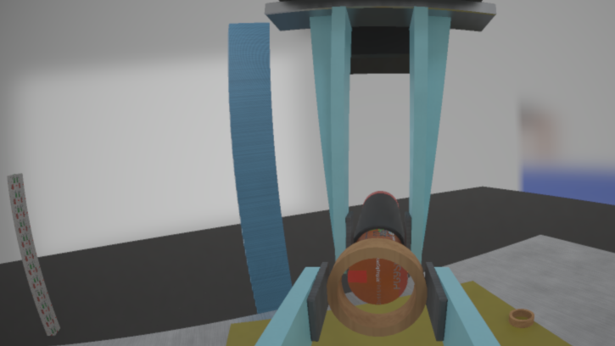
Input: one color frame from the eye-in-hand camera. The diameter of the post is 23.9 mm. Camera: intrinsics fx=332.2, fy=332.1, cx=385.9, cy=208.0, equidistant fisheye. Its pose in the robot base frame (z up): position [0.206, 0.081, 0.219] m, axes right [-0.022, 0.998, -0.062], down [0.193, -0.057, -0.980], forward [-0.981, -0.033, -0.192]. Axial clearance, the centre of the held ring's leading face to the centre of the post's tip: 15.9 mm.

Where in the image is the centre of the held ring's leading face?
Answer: (377, 282)
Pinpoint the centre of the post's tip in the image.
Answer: (377, 278)
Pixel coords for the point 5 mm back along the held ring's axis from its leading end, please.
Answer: (377, 288)
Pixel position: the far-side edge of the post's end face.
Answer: (376, 304)
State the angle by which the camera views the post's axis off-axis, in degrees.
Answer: 24°
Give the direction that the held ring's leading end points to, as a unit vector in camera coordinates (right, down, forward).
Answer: [0.02, -0.21, 0.98]
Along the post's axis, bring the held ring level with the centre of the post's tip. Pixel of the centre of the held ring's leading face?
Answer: (378, 265)
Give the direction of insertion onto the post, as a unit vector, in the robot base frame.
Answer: [-1.00, -0.03, 0.02]
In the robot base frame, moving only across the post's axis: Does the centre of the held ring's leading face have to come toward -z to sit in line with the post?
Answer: yes
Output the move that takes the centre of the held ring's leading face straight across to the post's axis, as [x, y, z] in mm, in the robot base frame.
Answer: [-0.1, -0.7, -5.6]
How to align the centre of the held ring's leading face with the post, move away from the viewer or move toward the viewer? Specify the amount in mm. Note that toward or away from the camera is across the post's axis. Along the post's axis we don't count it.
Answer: away, 5.7 mm
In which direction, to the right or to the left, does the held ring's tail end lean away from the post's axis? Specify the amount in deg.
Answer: left, 2°
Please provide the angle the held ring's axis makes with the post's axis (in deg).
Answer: 2°
